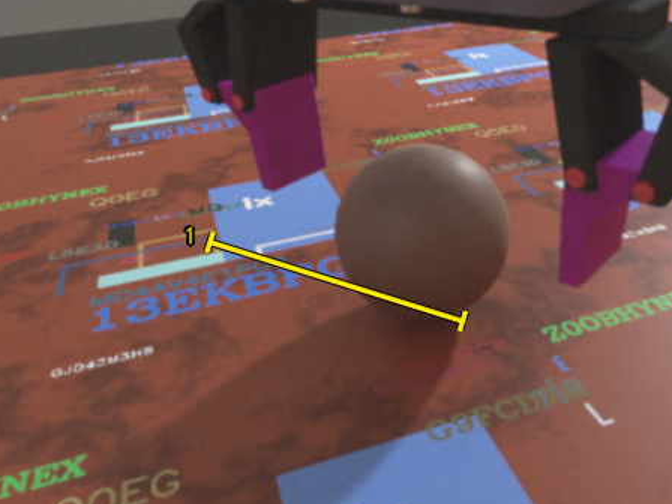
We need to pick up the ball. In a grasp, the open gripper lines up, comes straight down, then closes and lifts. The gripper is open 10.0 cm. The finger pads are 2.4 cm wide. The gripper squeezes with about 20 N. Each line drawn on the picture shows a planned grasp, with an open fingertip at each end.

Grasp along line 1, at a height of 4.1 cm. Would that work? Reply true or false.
false
